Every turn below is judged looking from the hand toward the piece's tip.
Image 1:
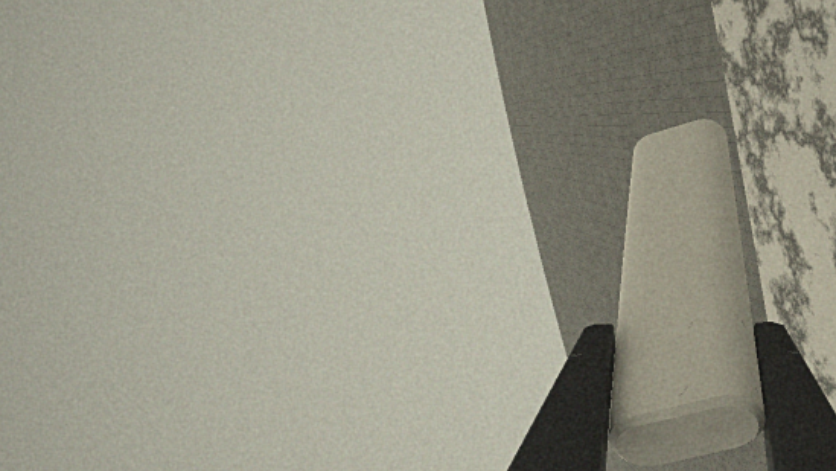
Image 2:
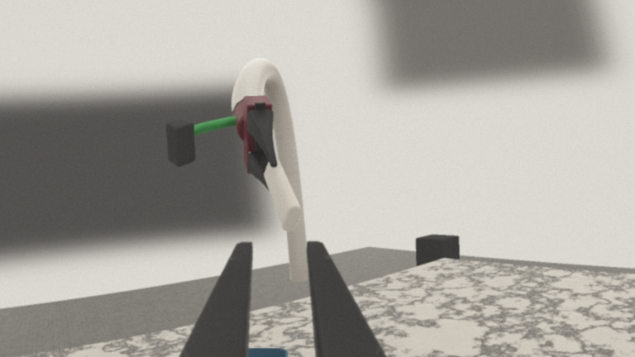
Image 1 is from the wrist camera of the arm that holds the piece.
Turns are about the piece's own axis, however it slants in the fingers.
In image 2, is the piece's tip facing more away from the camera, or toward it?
toward
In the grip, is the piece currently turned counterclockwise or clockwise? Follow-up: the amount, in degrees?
18° counterclockwise
